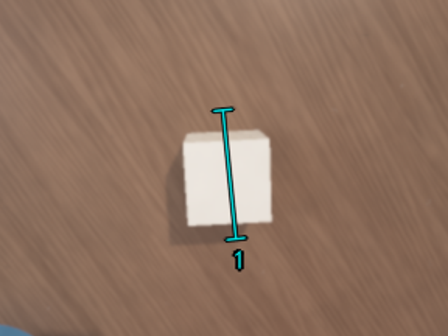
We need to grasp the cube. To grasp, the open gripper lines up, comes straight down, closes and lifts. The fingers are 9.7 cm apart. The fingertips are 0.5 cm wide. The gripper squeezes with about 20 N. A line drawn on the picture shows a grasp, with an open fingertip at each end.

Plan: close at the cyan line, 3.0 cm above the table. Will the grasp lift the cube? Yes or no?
Yes
